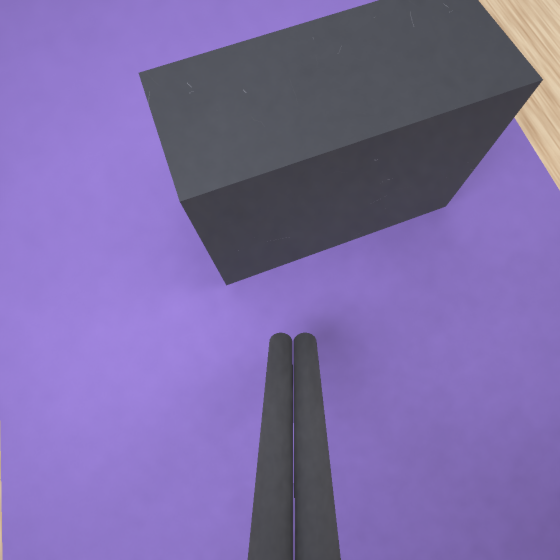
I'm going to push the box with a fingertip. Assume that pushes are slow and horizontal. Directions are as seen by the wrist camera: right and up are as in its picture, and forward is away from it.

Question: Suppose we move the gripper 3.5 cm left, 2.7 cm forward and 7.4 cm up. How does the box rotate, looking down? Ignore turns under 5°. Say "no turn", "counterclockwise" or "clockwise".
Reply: clockwise

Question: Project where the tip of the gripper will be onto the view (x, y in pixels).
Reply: (203, 154)

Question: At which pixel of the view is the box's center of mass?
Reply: (325, 154)
